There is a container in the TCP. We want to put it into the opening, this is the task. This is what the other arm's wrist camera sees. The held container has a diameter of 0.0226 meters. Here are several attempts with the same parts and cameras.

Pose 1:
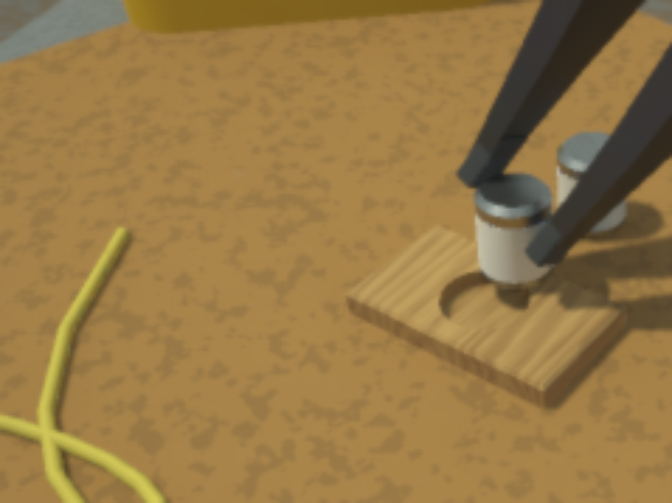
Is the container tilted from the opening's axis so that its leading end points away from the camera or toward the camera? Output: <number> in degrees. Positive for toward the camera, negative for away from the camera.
1

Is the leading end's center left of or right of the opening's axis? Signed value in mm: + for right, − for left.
10.4

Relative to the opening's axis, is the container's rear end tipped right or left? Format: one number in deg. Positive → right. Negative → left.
1
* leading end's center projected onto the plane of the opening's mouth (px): (516, 272)
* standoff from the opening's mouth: 0.5 mm

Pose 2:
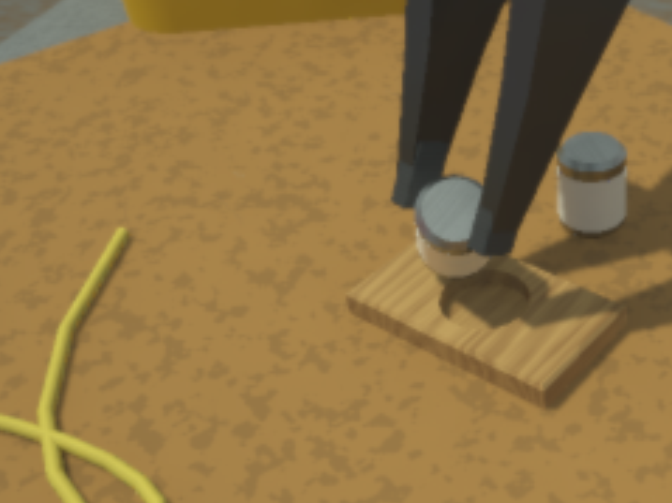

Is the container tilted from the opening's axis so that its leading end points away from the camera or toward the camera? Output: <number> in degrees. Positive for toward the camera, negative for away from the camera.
-33

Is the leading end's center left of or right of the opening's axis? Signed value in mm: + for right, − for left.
-6.8

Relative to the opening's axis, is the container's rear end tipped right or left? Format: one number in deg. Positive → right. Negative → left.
3
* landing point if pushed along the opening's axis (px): (458, 265)
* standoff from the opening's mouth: 7.7 mm

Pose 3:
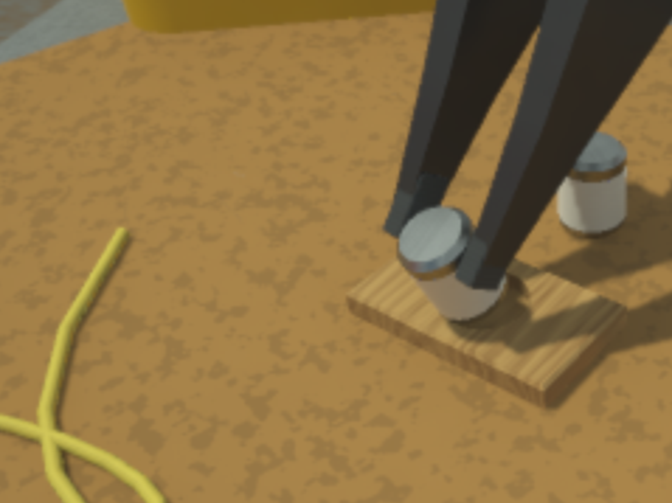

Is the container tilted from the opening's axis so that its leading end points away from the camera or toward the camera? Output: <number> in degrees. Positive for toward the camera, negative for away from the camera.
-10

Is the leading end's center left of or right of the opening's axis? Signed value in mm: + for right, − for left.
-2.8

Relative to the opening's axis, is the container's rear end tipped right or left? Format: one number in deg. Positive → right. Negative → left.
-20
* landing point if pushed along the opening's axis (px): (475, 304)
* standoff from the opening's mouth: 3.6 mm

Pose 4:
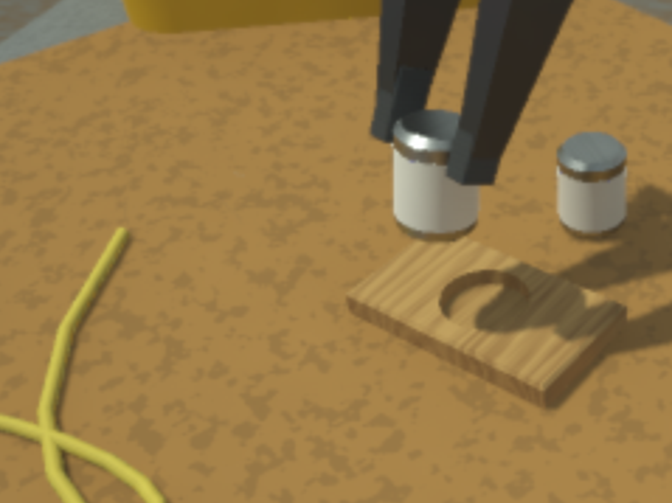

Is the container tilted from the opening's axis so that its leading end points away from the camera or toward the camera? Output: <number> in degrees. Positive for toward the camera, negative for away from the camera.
6

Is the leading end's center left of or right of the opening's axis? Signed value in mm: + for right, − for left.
-11.0

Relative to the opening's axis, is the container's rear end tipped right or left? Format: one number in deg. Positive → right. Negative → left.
8
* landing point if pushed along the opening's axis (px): (448, 309)
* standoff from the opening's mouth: 30.8 mm

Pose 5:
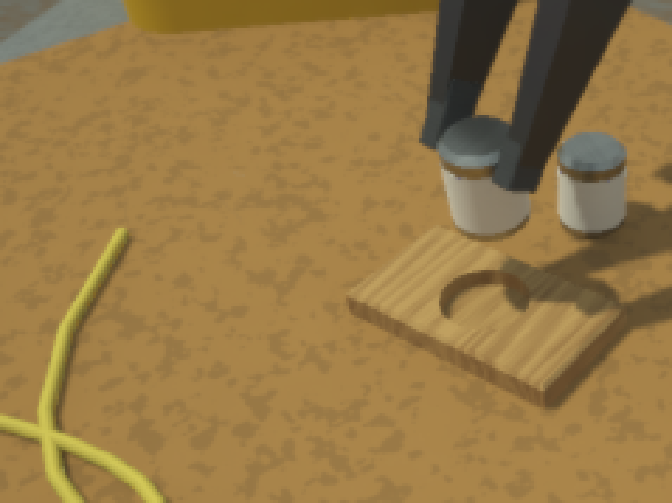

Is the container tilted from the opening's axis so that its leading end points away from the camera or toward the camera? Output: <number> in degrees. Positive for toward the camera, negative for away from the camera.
-4

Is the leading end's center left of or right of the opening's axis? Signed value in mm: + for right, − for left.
4.7

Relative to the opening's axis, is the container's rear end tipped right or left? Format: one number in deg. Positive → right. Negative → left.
-4
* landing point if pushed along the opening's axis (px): (498, 277)
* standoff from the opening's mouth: 21.5 mm

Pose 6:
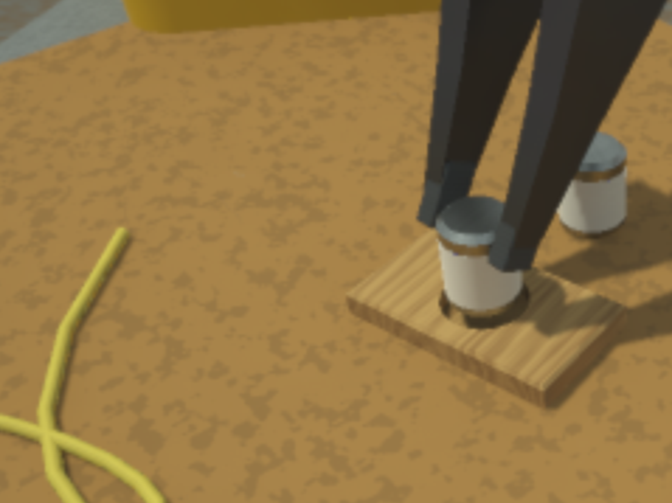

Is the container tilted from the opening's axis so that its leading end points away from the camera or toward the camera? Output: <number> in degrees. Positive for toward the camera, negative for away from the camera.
0

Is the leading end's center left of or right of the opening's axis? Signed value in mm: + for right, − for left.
0.0

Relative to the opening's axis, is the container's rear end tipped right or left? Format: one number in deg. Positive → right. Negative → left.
0
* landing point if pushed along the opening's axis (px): (484, 298)
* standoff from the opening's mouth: 1.0 mm

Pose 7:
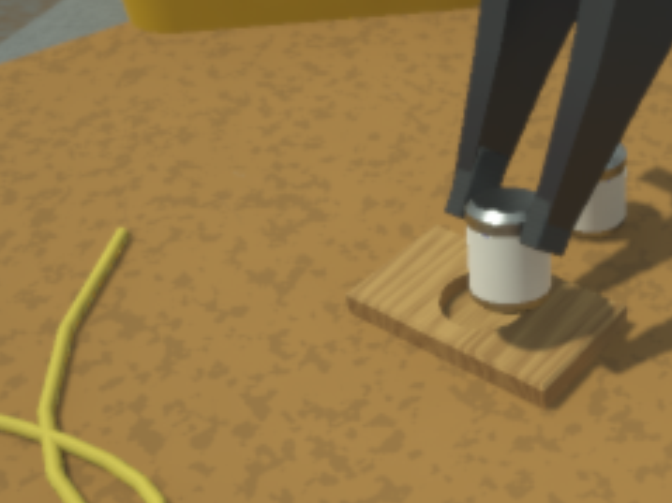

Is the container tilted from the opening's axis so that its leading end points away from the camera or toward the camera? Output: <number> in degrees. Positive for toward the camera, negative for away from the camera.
13

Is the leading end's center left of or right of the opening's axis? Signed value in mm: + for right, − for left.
7.6

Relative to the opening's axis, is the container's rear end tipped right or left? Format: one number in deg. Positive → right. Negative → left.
3
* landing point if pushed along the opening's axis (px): (513, 326)
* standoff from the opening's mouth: 10.7 mm
